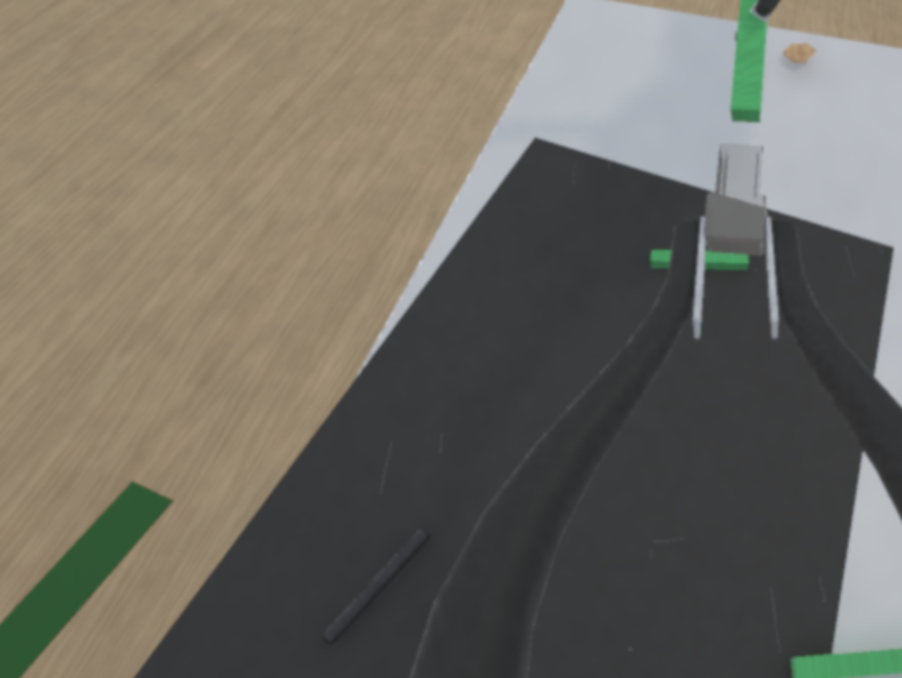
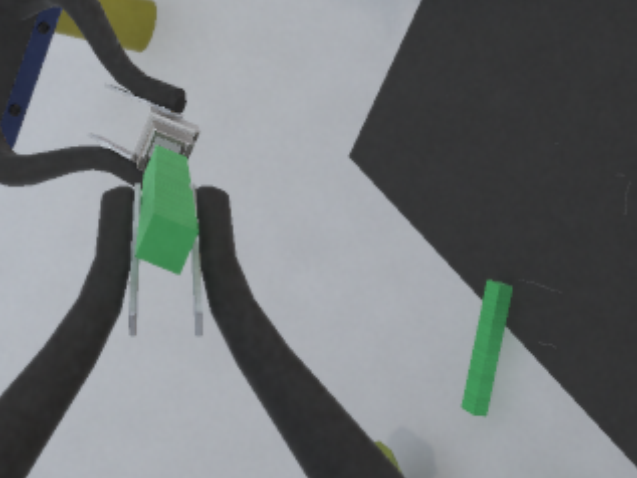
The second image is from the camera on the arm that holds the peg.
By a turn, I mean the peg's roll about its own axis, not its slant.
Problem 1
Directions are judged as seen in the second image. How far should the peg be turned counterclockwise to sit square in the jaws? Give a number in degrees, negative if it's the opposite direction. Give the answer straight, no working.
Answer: 23

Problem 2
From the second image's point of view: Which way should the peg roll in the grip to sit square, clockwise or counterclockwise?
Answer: counterclockwise
